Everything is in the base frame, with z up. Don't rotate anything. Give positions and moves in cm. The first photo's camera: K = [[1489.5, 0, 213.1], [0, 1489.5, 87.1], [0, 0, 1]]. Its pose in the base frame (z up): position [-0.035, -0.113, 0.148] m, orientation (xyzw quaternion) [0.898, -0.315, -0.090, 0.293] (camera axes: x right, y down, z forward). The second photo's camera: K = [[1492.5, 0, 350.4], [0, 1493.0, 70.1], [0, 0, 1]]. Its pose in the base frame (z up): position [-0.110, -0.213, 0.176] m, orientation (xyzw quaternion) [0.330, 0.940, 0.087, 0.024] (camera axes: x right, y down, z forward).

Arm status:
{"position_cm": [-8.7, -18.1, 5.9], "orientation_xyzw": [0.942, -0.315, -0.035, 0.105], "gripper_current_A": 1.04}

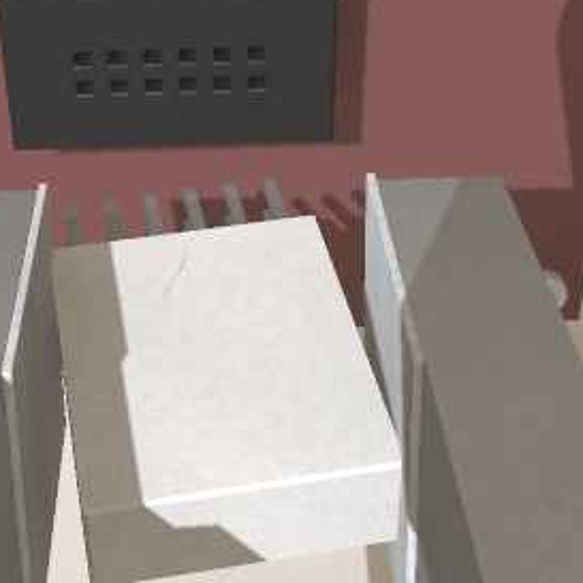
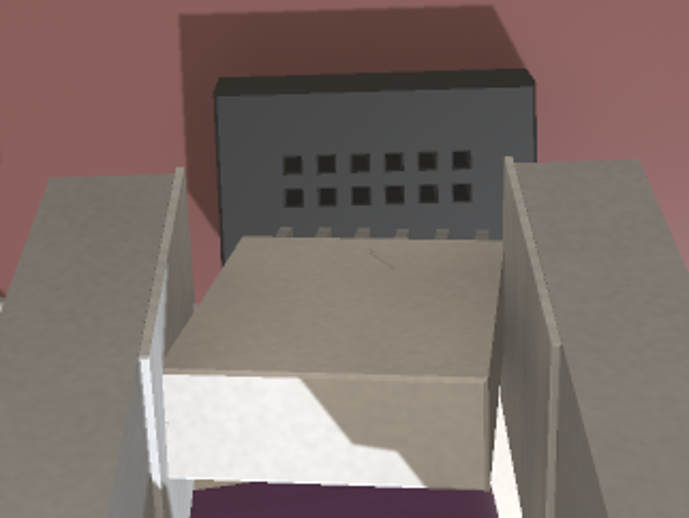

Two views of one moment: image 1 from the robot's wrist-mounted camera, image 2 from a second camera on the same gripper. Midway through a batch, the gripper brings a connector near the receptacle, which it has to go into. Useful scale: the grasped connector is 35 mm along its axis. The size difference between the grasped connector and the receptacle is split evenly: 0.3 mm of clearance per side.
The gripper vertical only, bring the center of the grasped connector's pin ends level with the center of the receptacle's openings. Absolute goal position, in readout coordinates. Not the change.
[-8.7, -18.1, 3.6]

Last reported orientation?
[0.942, -0.315, -0.035, 0.105]

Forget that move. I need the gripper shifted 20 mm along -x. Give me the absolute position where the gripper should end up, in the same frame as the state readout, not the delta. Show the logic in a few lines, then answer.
Now at [-8.7, -18.1, 5.9]
Move by [-2.0, 0.0, 0.0]
x: -8.7 - 2.0 = -10.7
y: -18.1 + 0.0 = -18.1
z: 5.9 + 0.0 = 5.9
Final answer: [-10.7, -18.1, 5.9]
